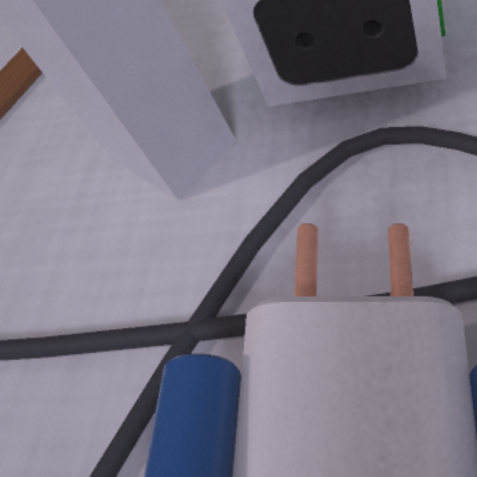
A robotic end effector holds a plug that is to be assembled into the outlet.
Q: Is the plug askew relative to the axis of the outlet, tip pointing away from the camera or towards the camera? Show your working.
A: If it were straight, the plug would be seen about 57° from end-on
It's seen about 63° from end-on
Its back end leans 63 - 57 = 6° away from the camera, so its tip points towards the camera
Final answer: towards

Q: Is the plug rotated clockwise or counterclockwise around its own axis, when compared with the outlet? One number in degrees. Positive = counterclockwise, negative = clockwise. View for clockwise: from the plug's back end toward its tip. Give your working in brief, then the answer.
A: Across its tip, its midline runs from [297, 226] to [408, 226]
Matched to the outlet, that would run from [299, 232] to [407, 221]
So it's rolled about 13° clockwise
Final answer: -13

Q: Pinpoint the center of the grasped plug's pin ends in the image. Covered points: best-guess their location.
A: [352, 226]

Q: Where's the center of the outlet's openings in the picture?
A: [338, 35]

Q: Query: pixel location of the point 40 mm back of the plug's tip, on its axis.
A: [355, 433]

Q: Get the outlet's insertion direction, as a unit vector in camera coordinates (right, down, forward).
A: [0.00, -0.76, 0.65]

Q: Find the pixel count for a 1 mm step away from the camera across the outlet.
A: 2.9

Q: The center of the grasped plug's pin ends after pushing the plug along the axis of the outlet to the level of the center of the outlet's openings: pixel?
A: [350, 35]

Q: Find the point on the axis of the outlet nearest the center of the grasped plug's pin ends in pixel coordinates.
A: [337, 226]

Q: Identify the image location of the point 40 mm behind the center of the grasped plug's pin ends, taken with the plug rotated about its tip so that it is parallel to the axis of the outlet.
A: [355, 427]
